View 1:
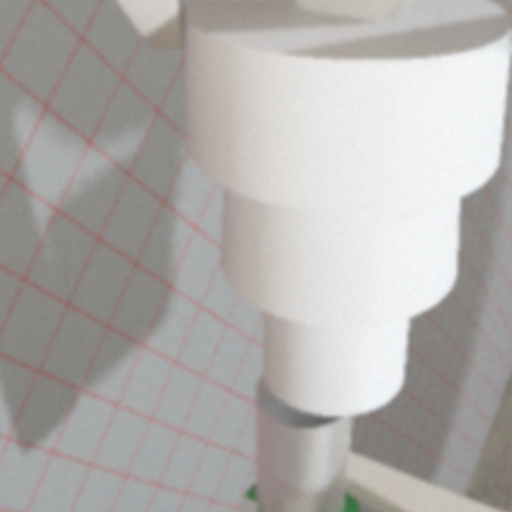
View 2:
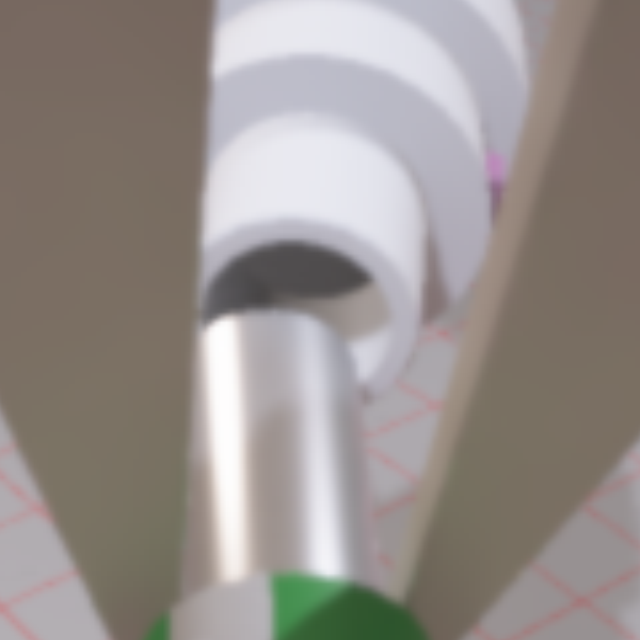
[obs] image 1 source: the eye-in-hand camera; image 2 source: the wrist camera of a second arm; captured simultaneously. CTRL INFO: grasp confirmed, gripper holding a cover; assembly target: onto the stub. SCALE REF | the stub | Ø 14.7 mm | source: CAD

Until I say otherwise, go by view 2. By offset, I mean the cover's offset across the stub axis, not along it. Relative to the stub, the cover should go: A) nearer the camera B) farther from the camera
B
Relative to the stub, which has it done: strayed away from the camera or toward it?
toward
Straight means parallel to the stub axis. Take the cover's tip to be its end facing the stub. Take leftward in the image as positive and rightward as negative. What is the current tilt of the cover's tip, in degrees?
8°
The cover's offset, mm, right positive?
2.5 mm
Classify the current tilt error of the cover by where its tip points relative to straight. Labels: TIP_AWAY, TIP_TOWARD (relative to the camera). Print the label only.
TIP_TOWARD
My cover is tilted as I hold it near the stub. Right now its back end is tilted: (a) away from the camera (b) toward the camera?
a
